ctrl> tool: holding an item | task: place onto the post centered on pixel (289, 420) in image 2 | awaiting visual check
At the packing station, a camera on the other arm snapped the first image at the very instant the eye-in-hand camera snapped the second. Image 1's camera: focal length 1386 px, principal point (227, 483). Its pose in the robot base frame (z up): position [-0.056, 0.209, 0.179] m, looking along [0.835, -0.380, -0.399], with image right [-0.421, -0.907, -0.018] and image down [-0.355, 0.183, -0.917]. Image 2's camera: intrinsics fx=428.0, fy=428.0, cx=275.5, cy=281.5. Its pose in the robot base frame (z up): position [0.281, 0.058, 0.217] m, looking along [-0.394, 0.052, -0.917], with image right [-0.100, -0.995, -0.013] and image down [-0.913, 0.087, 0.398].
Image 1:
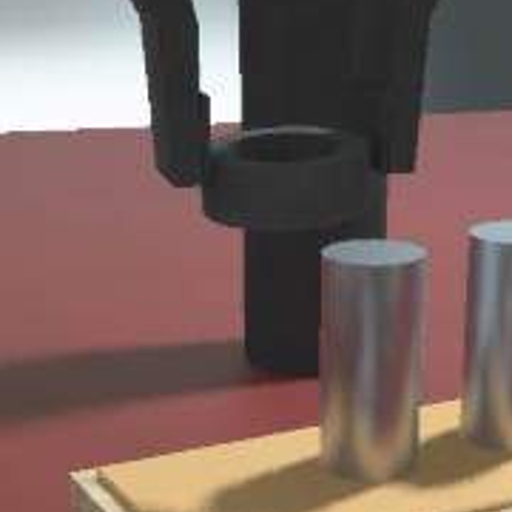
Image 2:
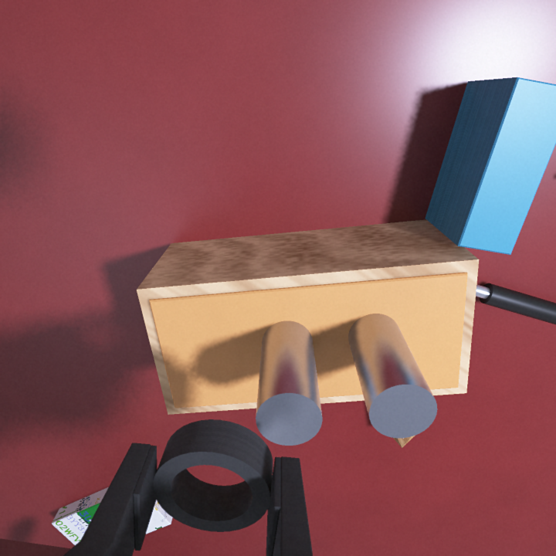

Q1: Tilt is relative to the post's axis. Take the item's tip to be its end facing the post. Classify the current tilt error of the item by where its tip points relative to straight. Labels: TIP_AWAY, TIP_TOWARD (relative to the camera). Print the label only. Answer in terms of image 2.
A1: TIP_TOWARD

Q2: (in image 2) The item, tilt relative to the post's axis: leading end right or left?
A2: Right

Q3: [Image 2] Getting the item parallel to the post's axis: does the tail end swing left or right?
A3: Right

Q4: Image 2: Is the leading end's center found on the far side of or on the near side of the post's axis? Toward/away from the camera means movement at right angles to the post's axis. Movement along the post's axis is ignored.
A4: Far side

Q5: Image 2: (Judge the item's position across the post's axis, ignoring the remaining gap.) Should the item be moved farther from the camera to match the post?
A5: No

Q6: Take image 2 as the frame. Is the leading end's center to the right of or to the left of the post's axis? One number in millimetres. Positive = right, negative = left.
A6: -20.7

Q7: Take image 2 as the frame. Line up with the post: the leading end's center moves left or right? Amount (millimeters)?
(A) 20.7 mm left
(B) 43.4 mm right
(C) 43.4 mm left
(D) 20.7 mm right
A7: D
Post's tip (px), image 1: (373, 252)
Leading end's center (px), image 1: (285, 207)
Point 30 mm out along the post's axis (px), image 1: (377, 102)
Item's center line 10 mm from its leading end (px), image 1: (284, 155)
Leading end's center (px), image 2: (219, 459)
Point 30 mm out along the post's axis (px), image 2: (290, 501)
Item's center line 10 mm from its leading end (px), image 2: (212, 488)
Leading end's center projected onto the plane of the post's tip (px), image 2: (224, 430)
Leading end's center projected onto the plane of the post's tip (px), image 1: (286, 267)

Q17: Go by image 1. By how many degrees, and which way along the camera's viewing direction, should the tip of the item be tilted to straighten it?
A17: 3.8° toward the camera

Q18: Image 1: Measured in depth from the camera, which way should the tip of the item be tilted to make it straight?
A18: Toward the camera
